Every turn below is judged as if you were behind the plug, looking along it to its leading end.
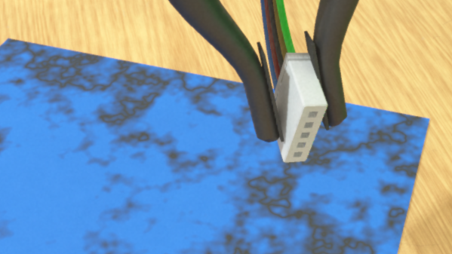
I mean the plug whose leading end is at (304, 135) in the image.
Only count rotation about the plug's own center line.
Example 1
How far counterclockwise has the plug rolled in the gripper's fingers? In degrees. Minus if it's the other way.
+18
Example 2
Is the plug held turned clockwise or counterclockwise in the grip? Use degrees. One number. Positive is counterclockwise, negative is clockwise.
+18
